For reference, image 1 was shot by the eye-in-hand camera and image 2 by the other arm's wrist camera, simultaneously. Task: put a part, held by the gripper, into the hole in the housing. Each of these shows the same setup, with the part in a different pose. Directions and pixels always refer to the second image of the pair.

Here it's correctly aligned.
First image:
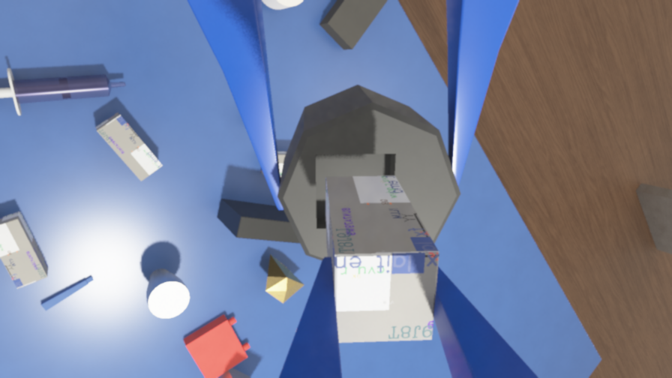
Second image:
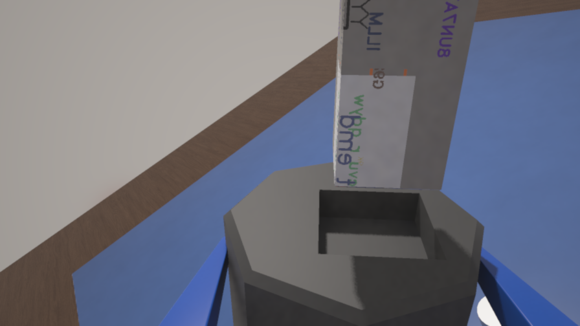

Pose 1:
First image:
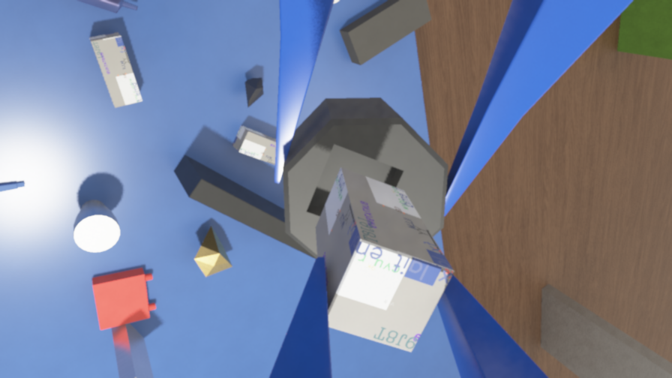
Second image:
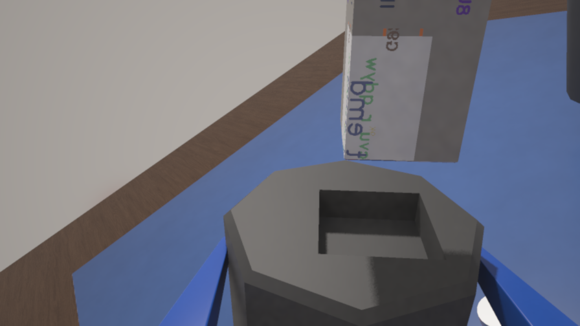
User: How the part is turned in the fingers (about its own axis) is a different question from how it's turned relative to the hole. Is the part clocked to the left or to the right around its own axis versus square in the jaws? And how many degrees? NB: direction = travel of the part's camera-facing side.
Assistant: Left, 22 degrees
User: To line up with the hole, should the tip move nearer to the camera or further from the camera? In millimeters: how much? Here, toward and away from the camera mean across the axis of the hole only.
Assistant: Further, 1.4 mm
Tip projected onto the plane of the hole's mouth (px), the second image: (381, 224)
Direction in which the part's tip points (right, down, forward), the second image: [0.01, 0.89, 0.46]
